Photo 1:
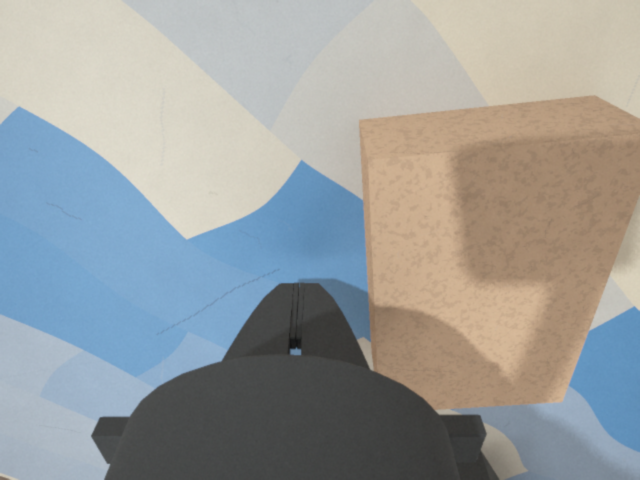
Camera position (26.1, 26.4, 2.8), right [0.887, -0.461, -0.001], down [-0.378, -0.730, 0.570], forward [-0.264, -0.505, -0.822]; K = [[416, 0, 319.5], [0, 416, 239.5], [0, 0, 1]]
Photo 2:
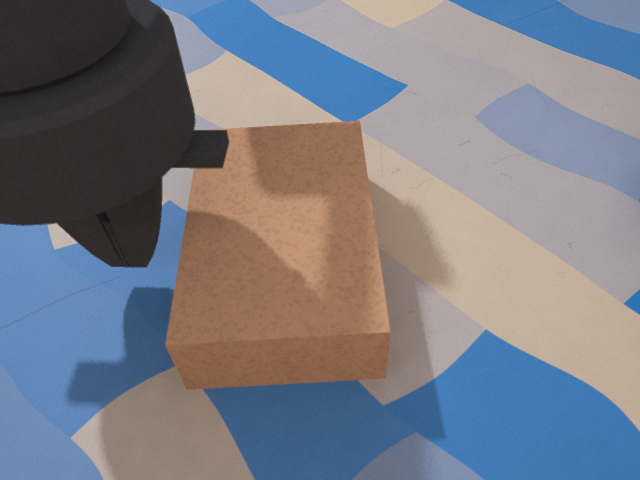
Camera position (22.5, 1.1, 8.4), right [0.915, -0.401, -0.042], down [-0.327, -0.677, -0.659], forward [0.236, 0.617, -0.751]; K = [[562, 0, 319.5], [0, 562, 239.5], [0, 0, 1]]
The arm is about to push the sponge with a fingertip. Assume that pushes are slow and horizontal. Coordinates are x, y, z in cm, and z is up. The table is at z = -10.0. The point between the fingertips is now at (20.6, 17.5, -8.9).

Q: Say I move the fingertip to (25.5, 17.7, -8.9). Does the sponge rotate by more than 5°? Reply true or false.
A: true

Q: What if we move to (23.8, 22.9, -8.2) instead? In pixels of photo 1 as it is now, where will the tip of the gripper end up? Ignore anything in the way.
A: (303, 132)

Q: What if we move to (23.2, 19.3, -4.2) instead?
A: (349, 330)

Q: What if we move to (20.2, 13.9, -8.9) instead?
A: (333, 348)

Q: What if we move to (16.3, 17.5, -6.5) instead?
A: (189, 375)
